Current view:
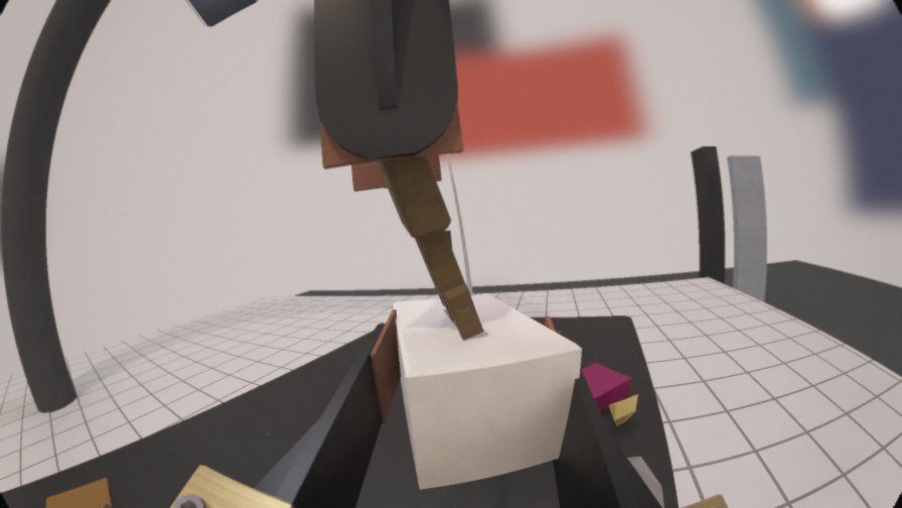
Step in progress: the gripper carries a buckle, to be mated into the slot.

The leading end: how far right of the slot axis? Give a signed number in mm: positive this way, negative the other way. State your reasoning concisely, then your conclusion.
Leading end at (460, 315), slot at (462, 320)
Gap along the axis ≈ 2.4 mm
Pushed straight in, it lands at (460, 325)
Its miss has a component of 2.5 px left
Scale that way ≈ 4.04 px/mm
Offset = 2.5 / 4.04 = 0.6 mm
Final answer: -0.6

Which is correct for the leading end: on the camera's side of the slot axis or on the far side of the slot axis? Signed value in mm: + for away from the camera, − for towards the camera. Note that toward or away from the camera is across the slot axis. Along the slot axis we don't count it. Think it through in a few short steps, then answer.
Leading end at (460, 315), slot at (462, 320)
Gap along the axis ≈ 2.4 mm
Pushed straight in, it lands at (460, 325)
Its miss has a component of 4.2 px towards the camera
Scale that way ≈ 1.17 px/mm
Offset = 4.2 / 1.17 = 3.6 mm
Final answer: -3.6

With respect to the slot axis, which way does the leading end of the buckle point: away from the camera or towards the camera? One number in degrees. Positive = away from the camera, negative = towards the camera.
12

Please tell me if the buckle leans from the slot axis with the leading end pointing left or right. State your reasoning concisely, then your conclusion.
Leading end at (460, 315)
30 mm back along its center line: (412, 197)
If it were straight, that would be at (455, 189)
The difference has a component of 41.0 px left
At about 4.45 px/mm, that's 41.0 / 4.45 = 9.2 mm
Its back end leans asin(9.2 / 30) = 18° that way, so its leading end points right
Final answer: right

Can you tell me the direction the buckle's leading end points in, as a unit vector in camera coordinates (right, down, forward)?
[0.35, 0.90, 0.26]

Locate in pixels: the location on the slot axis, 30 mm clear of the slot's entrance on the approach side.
(458, 200)

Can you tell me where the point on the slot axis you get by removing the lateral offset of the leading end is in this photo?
(462, 311)

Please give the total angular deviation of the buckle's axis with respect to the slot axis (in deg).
22
